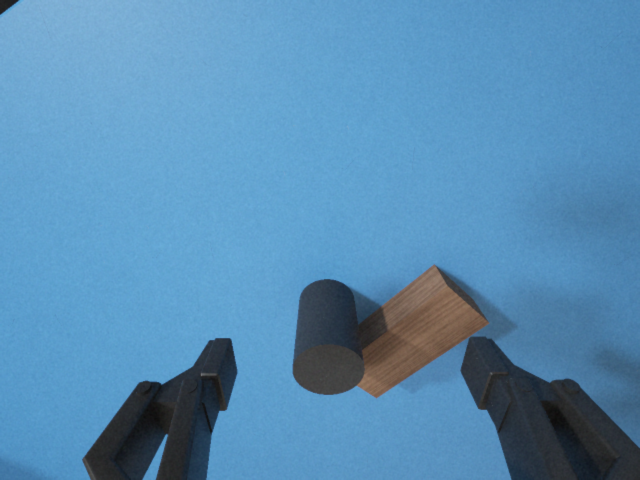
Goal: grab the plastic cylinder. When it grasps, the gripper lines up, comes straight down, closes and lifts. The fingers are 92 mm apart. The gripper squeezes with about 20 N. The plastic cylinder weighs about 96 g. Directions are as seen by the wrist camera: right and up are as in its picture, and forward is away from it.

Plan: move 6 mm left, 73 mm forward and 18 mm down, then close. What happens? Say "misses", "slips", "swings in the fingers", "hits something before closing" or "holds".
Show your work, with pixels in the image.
Open fingertips: (256, 342) and (402, 341)
Their height above the table: 56 mm
Way in: clear.
The fingers overlap it by 11 mm from their tips.
Width at the pads: 43 mm
Once gripped, the pads press on it about 10° from head-on.
Weight: about 96 g
Center of mass: (327, 331), 13 mm horizontally from the middle of where it's gripped
The pads can hold that.
Answer: holds

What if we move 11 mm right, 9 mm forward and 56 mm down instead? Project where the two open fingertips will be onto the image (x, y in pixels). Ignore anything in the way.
(267, 477) and (480, 476)

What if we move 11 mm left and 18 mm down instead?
(206, 400) and (435, 399)

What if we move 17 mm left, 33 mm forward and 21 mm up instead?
(219, 289) and (401, 288)

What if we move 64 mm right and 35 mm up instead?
(392, 268) and (622, 266)
